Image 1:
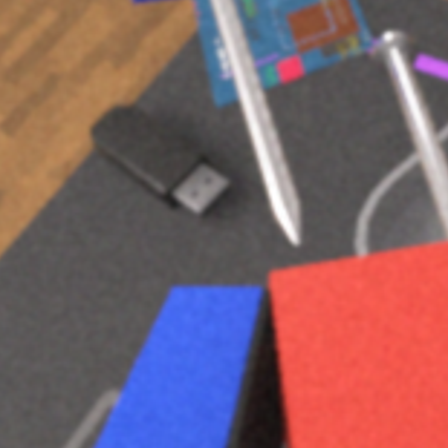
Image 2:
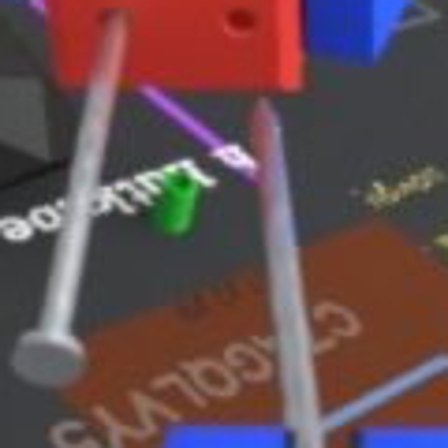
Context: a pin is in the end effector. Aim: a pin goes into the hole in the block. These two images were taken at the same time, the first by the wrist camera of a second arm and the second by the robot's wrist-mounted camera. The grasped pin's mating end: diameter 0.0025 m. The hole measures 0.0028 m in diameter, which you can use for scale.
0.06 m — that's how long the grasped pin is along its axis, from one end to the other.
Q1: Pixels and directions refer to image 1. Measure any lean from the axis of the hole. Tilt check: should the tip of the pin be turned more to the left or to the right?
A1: left
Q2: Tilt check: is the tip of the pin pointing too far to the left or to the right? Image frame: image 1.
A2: right
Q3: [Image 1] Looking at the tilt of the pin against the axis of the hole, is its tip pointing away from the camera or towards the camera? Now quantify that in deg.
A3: 11° away
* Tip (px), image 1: (297, 244)
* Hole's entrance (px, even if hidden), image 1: (342, 327)
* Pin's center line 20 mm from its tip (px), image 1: (251, 94)
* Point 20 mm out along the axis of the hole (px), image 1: (311, 174)
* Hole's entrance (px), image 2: (240, 22)
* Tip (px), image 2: (261, 98)
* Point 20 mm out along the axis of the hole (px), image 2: (227, 174)
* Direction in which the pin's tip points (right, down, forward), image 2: [-0.05, -0.43, 0.90]
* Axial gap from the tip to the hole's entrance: 10.6 mm
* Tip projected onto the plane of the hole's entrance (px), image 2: (266, 22)
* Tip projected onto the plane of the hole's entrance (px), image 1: (312, 332)
